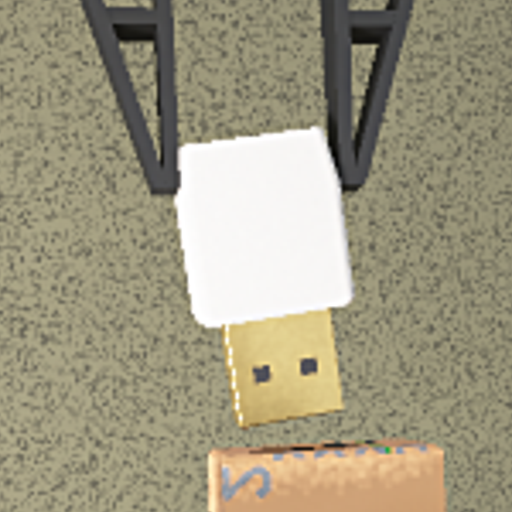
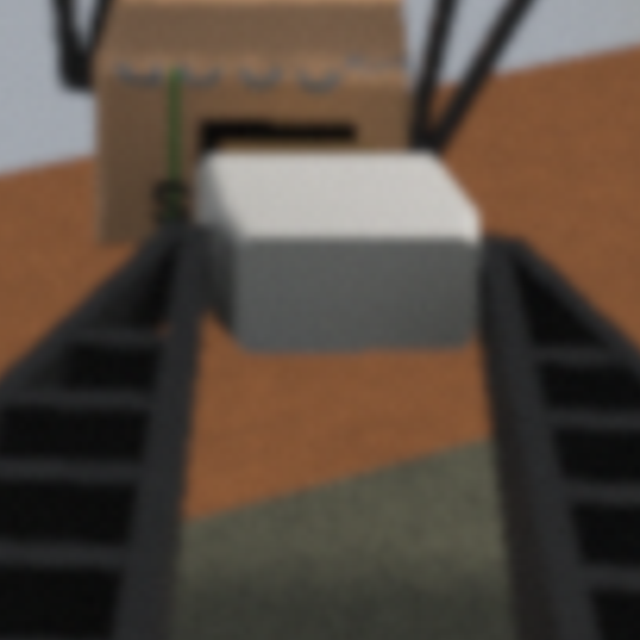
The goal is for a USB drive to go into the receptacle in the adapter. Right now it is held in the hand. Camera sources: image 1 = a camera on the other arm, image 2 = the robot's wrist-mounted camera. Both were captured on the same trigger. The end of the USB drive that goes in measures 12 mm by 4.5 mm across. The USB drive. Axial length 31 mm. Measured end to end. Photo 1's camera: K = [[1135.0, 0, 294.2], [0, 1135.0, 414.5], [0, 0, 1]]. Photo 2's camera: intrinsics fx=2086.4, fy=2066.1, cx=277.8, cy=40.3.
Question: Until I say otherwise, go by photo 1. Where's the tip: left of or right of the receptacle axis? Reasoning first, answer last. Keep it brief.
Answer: Tip at [289, 416], receptacle at [304, 448]
Gap along the axis ≈ 3.7 mm
Pushed straight in, it lands at [290, 449]
Its miss has a component of 13.9 px left
Scale that way ≈ 8.8 px/mm
Offset = 13.9 / 8.8 = 1.6 mm
=> Left

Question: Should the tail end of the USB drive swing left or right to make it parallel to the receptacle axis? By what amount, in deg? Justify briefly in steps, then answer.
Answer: Tip at [289, 416]
30 mm back along its center line: [250, 147]
If it were straight, that would be at [276, 150]
The difference has a component of 25.7 px left
At about 9.08 px/mm, that's 25.7 / 9.08 = 2.8 mm
Its tail end leans asin(2.8 / 30) = 5° that way, so its tip points right
=> 5° right

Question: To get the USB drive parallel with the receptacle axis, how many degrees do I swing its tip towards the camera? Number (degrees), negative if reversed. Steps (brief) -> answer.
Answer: If it were straight, the USB drive would be seen about 88° from end-on
It's seen about 78° from end-on
Its tail end leans 88 - 78 = 10° towards the camera, so its tip points away from the camera
=> 10

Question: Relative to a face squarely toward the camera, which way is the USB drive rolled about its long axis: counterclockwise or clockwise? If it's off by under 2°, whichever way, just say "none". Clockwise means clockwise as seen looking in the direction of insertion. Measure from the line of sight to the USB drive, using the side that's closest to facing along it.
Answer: Counterclockwise
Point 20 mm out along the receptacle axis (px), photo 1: [296, 272]
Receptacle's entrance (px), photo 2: [278, 148]
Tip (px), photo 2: [297, 170]
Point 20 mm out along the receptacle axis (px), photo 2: [272, 259]
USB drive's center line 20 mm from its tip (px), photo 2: [332, 244]
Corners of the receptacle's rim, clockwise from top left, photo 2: [199, 116], [359, 123], [356, 180], [197, 174]
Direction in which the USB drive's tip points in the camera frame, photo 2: [-0.11, -0.19, 0.98]
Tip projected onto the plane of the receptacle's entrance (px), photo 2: [298, 151]
